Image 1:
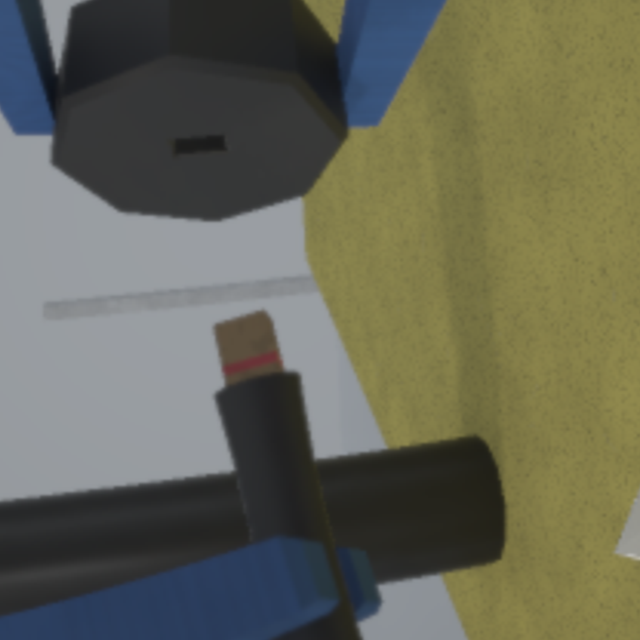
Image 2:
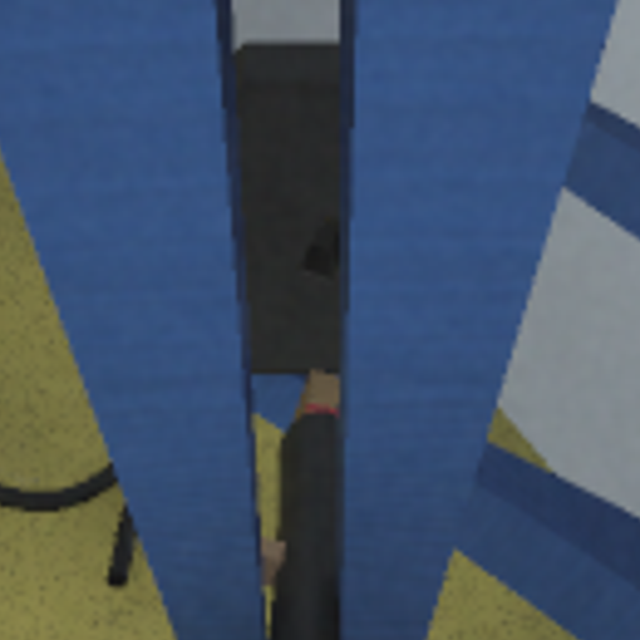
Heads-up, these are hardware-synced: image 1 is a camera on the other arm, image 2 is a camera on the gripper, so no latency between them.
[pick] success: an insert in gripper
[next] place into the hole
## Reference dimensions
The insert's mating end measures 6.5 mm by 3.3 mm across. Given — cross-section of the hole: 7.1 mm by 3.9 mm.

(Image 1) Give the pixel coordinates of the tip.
(242, 321)
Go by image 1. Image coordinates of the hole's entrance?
(198, 146)
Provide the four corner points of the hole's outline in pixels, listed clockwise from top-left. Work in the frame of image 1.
(169, 141), (223, 135), (227, 151), (174, 157)
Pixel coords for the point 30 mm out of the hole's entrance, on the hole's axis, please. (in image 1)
(203, 366)
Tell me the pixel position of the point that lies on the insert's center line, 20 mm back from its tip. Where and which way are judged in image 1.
(279, 485)
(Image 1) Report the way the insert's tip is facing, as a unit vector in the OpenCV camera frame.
[-0.20, -0.85, 0.49]
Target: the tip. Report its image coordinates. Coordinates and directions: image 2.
(317, 395)
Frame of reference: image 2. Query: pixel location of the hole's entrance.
(328, 250)
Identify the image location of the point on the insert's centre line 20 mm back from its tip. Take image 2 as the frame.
(309, 536)
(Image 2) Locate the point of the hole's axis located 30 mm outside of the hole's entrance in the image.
(338, 385)
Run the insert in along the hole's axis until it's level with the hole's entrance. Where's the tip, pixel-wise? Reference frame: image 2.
(312, 283)
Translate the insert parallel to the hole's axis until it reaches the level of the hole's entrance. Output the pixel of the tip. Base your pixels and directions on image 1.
(234, 142)
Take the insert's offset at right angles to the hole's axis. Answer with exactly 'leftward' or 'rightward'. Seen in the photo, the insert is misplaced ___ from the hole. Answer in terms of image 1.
rightward
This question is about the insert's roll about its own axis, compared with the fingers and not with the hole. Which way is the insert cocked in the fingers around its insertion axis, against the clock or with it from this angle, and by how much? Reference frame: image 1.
With the clock, 15°
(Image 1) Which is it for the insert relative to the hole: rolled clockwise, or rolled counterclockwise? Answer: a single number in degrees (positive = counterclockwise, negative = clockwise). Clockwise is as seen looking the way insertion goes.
9
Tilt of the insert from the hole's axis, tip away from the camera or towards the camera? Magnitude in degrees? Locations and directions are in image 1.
1° away
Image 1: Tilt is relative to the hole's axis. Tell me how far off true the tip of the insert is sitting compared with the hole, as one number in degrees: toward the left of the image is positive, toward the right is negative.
10°
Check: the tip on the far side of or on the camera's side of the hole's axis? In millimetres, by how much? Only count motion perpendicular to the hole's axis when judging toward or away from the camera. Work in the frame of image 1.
0.7 mm to the camera's side
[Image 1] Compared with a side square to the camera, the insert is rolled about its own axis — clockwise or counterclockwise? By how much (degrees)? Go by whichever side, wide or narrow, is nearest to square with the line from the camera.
11° counterclockwise
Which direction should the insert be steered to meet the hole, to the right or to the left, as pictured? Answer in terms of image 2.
It should be steered to the right.
